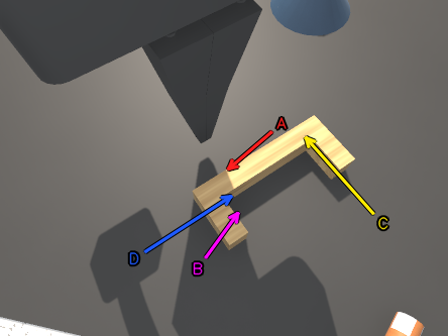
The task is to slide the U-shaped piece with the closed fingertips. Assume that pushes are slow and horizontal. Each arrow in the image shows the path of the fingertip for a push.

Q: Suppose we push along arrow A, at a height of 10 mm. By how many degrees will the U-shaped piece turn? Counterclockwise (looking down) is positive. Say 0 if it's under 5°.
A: 0
